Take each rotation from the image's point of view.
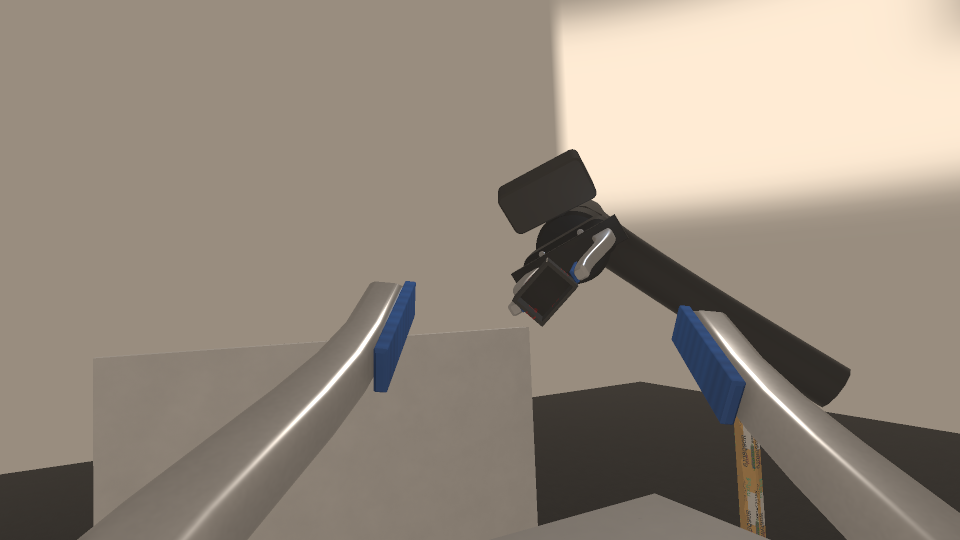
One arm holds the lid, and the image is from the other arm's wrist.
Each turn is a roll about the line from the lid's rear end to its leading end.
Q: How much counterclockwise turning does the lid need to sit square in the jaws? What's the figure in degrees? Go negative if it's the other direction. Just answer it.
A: -19

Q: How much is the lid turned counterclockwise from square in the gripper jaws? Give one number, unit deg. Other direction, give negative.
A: 19
